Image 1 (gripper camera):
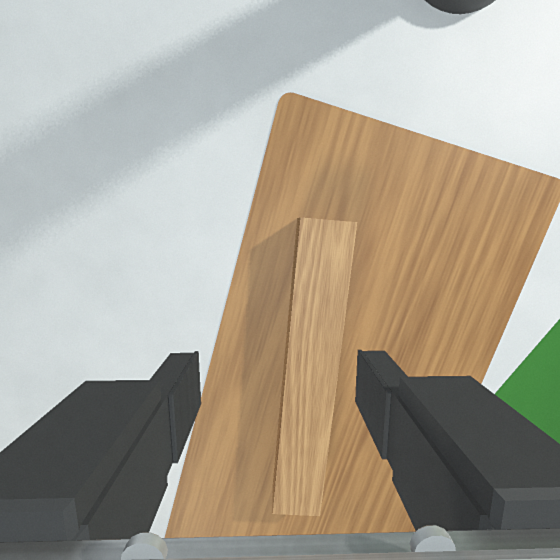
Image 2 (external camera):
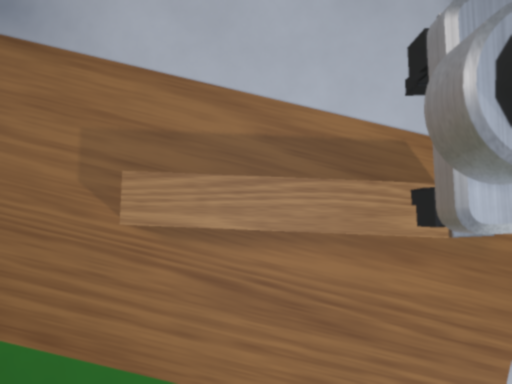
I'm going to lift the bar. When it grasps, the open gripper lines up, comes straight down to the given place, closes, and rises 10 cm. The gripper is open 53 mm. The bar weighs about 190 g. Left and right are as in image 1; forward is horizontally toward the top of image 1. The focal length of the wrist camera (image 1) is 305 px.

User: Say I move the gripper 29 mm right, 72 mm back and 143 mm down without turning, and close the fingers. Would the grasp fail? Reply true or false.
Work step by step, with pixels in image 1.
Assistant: Open fingertips: [277, 373] and [340, 372]
Their height above the table: 18 mm
Way in: clear.
The fingers overlap it by 12 mm from their tips.
Width at the pads: 43 mm
Once gripped, the pads press on it about 5° from head-on.
Weight: about 190 g
Center of mass: [309, 372], 1 mm horizontally from the middle of where it's gripped
The pads can hold that.
Answer: false
